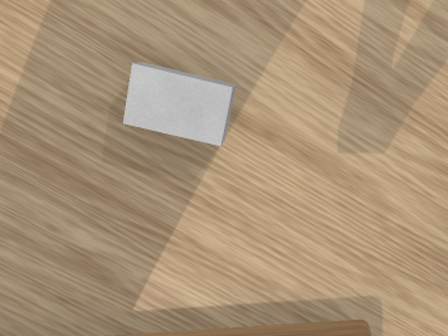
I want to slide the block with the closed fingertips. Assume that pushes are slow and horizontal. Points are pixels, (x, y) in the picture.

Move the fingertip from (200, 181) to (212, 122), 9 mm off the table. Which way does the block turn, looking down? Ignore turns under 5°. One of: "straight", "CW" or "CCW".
CCW
